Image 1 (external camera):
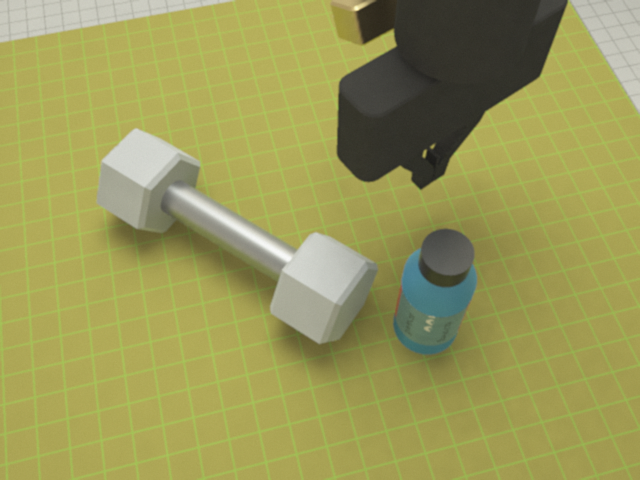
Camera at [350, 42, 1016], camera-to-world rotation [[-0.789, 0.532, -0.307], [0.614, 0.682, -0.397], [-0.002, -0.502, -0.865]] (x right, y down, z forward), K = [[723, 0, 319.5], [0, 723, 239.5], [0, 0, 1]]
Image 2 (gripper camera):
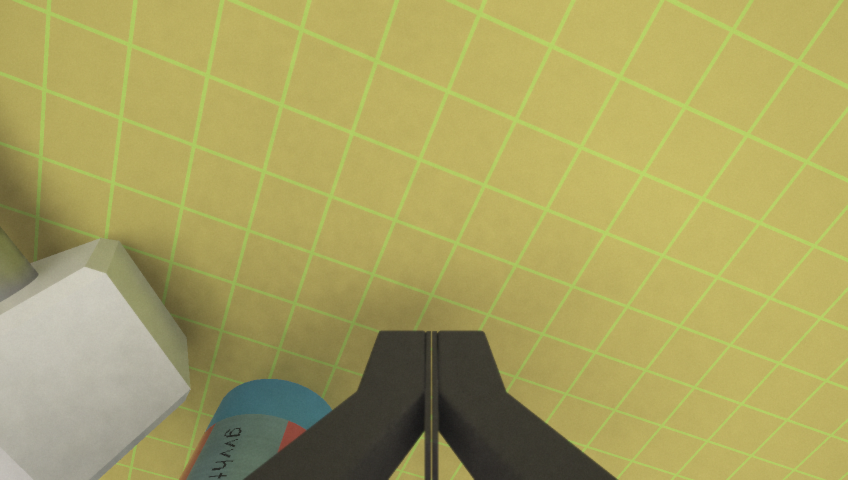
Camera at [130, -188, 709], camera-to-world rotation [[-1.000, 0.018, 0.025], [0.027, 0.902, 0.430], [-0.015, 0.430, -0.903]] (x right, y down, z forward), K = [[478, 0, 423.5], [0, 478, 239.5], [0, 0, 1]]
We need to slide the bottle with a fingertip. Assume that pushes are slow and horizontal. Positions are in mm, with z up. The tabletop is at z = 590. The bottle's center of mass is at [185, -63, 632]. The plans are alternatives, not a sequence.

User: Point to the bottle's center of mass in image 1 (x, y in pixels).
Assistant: [434, 295]

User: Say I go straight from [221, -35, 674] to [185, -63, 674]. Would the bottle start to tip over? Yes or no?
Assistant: Yes

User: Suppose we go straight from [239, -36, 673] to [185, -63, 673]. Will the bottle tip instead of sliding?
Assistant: Yes.
